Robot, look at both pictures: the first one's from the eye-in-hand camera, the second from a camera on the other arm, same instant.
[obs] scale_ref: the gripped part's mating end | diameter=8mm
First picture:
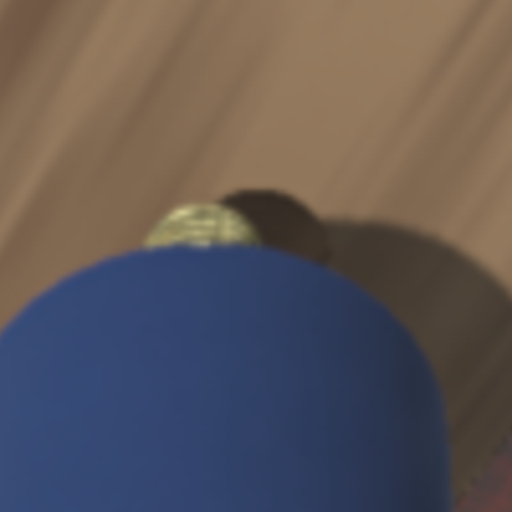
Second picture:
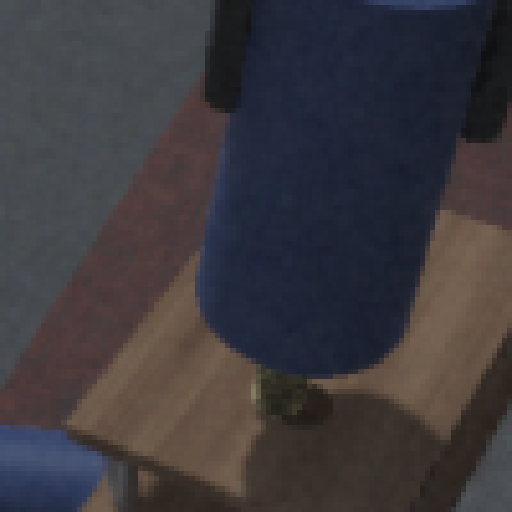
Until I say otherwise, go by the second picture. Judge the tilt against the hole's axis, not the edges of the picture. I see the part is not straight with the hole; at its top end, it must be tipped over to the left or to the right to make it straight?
It must be tipped to the left.
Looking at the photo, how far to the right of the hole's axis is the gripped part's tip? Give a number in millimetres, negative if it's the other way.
-3.7
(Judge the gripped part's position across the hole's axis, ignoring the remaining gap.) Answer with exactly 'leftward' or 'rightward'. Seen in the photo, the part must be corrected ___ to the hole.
rightward
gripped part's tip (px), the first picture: (204, 252)
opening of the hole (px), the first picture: (264, 244)
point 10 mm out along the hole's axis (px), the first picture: (240, 329)
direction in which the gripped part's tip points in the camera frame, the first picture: [0.00, -0.61, 0.79]
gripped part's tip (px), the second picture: (278, 398)
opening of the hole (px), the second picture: (303, 405)
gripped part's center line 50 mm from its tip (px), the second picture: (340, 137)
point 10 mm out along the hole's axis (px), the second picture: (303, 359)
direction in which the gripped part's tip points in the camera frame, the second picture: [-0.12, 0.57, 0.81]
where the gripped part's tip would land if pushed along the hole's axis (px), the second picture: (278, 405)
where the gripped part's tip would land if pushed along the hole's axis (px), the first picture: (208, 239)
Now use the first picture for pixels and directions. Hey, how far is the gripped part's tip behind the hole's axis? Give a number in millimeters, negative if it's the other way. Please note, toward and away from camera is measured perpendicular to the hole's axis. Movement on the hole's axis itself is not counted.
0.9
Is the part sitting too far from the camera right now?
Yes
